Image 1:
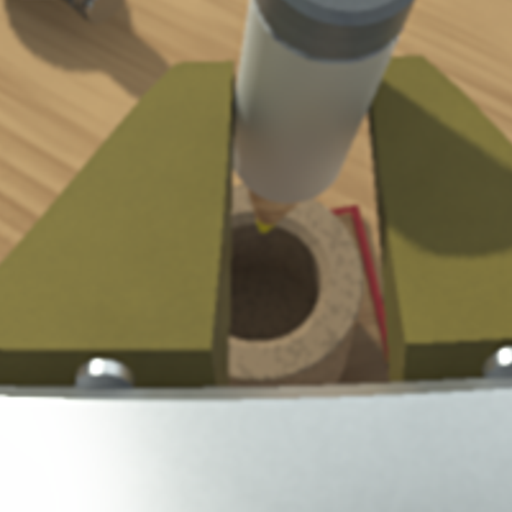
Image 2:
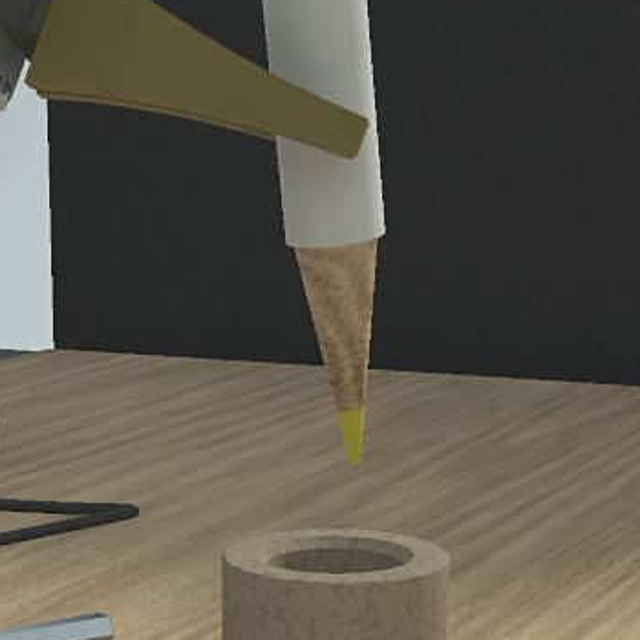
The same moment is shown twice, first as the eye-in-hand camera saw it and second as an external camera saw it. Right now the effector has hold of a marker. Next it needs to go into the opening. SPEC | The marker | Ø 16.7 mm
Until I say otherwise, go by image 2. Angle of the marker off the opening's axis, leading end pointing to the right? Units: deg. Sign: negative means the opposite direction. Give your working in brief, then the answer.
Leading end at [355, 462]
50 mm back along its center line: [329, 175]
If it were straight, that would be at [359, 170]
The difference has a component of 29.9 px to the left
At about 5.99 px/mm, that's 29.9 / 5.99 = 5.0 mm
Its upper end leans asin(5.0 / 50) = 6° that way, so its leading end points to the right
Answer: 6
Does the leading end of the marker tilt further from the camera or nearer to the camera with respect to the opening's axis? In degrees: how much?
further, 5°
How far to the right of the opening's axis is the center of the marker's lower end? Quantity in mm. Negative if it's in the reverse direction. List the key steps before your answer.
Leading end at [355, 462], opening at [335, 554]
Gap along the axis ≈ 17.0 mm
Pushed straight in, it lands at [353, 555]
Its miss has a component of 18.5 px to the right
Scale that way ≈ 5.62 px/mm
Offset = 18.5 / 5.62 = 3.3 mm
Answer: 3.3
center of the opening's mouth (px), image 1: [257, 278]
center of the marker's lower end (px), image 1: [263, 228]
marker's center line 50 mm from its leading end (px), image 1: [294, 120]
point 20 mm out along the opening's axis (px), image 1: [257, 238]
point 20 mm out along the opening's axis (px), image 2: [336, 444]
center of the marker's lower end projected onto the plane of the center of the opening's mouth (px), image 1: [263, 262]
